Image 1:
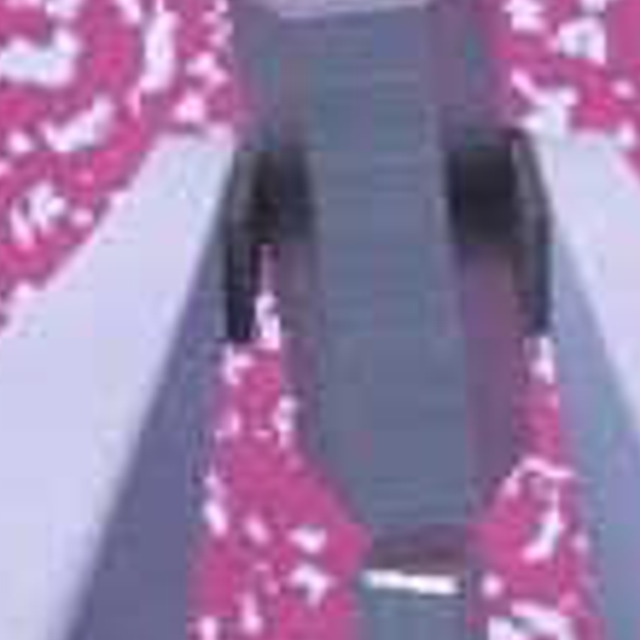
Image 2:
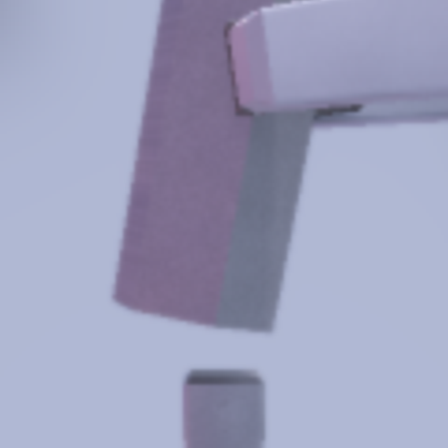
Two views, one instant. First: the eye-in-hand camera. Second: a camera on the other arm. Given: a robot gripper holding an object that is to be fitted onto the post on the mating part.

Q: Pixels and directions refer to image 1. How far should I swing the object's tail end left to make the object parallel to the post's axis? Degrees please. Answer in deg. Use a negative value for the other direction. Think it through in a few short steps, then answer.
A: Leading end at (419, 456)
30 mm back along its center line: (381, 171)
If it were straight, that would be at (400, 137)
The difference has a component of 20.2 px left
At about 12.51 px/mm, that's 20.2 / 12.51 = 1.6 mm
Its tail end leans asin(1.6 / 30) = 3° that way, so its leading end points right
Answer: -3
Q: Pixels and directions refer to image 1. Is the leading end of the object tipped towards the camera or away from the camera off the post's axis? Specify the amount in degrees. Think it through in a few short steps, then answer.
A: If it were straight, the object would be seen about 58° from end-on
It's seen about 48° from end-on
Its tail end leans 58 - 48 = 10° towards the camera, so its leading end points away from the camera
Answer: away, 10°
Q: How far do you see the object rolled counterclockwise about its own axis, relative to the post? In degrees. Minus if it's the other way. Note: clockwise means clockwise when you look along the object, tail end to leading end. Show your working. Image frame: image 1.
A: Across its leading end, its midline runs from (311, 468) to (528, 445)
Matched to the post, that would run from (315, 446) to (526, 466)
So it's rolled about 17° counterclockwise
Answer: 17
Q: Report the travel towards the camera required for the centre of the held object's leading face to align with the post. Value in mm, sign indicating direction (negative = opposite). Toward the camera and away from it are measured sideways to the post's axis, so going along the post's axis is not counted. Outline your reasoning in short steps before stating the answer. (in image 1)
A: Image 1: leading end at (419, 456), post at (418, 548)
Image 2: leading end at (191, 317), post at (223, 373)
Let g be the gap along the axis, d the offset away from image 1's camera, and s the offset to the right in image 1
s ≈ 0.6 mm
In image 1 it looks 7.7 mm out along the axis: 0.83 g + 0.56 d = 7.7
In image 2 it looks -3.9 mm across the axis (right is positive): -0.96 d - 0.3 s = -3.9
Solving: g = 6.7 mm, d = 3.9 mm
Answer: 3.9
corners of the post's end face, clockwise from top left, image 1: (385, 517), (474, 526), (451, 580), (359, 570)
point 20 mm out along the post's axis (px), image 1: (405, 341)
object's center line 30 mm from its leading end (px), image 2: (238, 54)
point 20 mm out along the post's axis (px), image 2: (223, 201)
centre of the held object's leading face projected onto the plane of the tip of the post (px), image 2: (191, 373)
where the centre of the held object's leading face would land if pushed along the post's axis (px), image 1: (423, 522)
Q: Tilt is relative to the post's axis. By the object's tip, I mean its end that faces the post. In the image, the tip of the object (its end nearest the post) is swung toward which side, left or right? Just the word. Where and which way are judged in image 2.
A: left
